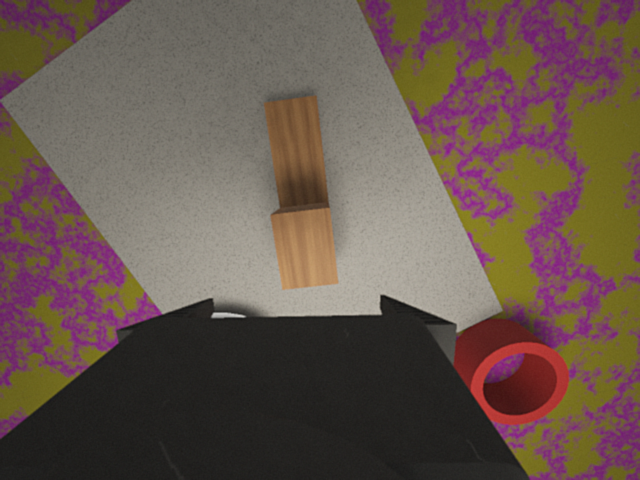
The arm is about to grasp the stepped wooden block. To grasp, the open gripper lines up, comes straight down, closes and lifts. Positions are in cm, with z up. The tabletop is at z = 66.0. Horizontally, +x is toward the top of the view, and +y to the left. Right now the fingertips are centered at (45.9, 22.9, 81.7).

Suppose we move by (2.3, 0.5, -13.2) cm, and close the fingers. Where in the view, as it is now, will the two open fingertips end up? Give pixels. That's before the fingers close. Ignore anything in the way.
(257, 224) and (349, 222)

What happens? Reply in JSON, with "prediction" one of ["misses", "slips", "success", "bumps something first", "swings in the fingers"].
{"prediction": "success"}

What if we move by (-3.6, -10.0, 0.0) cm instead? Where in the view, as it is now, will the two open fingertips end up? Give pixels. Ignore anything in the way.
(390, 363) and (550, 360)

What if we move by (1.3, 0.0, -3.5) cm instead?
(232, 263) and (370, 260)

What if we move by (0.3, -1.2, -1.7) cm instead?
(243, 287) and (393, 284)
